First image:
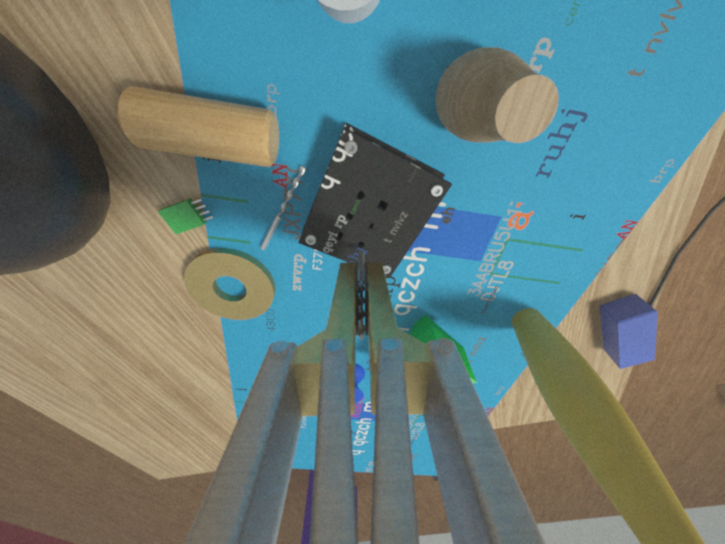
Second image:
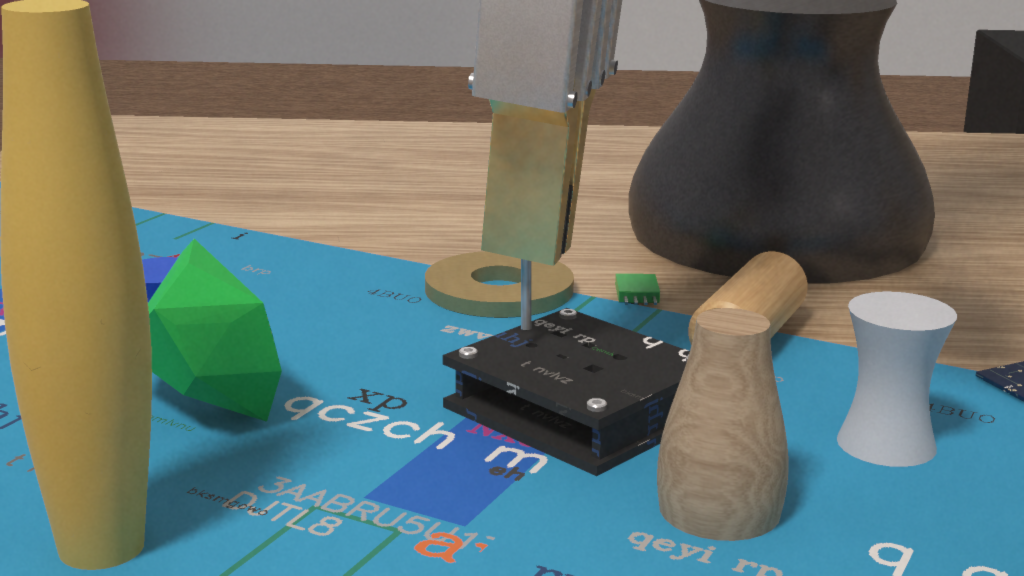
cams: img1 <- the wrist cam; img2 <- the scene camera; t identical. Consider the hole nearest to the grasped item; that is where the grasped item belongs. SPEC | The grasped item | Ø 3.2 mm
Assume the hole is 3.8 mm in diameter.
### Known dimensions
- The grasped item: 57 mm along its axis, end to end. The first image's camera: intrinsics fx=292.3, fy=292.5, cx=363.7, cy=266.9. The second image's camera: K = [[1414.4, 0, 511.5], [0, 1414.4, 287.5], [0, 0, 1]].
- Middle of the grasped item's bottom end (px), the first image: (361, 252)
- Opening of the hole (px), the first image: (361, 245)
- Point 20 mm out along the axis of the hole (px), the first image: (361, 266)
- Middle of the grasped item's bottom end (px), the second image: (526, 329)
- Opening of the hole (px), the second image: (531, 344)
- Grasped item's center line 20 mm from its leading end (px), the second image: (526, 267)
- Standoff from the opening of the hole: 5 mm
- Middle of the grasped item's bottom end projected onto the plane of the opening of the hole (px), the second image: (525, 344)
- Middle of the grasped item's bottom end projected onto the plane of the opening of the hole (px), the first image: (361, 247)

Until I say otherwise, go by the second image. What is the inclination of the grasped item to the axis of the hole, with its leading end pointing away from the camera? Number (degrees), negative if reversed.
-1

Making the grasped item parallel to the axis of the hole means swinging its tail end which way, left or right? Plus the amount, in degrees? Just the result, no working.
Right, 1°
